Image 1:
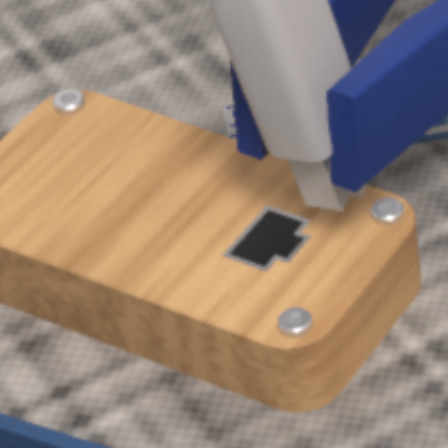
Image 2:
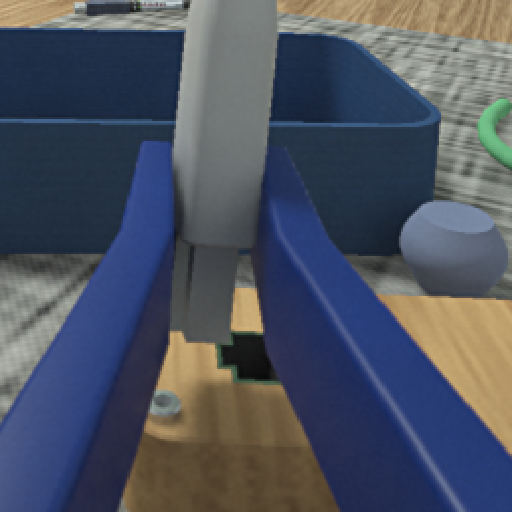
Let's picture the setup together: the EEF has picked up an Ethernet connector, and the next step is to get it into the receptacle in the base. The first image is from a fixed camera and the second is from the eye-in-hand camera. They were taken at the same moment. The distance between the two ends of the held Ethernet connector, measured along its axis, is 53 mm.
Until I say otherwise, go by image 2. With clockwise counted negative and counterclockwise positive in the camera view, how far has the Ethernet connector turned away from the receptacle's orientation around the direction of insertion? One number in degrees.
+8°
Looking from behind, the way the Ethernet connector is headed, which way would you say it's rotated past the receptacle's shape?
Counterclockwise.
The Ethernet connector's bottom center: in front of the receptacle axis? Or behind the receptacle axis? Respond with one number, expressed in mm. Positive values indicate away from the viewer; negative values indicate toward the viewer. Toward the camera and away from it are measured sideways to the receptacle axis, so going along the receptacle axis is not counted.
-9.1
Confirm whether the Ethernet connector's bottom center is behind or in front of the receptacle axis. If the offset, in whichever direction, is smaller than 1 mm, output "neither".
in front
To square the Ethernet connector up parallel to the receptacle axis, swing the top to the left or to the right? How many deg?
left, 3°
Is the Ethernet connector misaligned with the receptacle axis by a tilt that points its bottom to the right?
no
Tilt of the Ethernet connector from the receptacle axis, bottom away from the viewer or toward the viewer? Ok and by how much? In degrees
toward, 10°
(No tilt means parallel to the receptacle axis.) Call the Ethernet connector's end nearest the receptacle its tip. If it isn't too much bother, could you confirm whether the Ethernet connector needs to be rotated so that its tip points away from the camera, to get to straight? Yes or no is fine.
Yes
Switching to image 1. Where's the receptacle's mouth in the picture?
(266,238)
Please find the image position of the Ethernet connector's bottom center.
(337,182)
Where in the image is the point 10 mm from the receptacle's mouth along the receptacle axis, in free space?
(259,195)
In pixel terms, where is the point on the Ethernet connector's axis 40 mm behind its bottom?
(274,15)
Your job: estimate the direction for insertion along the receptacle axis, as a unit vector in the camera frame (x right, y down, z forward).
[-0.02, 0.74, 0.68]
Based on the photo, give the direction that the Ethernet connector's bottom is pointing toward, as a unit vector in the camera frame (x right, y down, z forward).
[0.12, 0.64, 0.76]
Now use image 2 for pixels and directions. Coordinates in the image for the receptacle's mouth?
(255,356)
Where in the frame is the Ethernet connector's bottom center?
(199,326)
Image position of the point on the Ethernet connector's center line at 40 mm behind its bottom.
(226,70)
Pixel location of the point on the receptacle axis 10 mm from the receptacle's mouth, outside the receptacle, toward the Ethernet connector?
(259,301)
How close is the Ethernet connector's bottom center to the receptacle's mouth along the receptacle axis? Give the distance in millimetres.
10.2 mm
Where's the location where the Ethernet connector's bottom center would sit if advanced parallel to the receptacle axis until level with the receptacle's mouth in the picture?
(196,385)
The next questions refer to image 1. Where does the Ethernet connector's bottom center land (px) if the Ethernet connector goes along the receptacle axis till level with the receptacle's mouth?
(342,226)
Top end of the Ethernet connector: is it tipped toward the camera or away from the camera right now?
toward
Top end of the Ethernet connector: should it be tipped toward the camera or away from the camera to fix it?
away
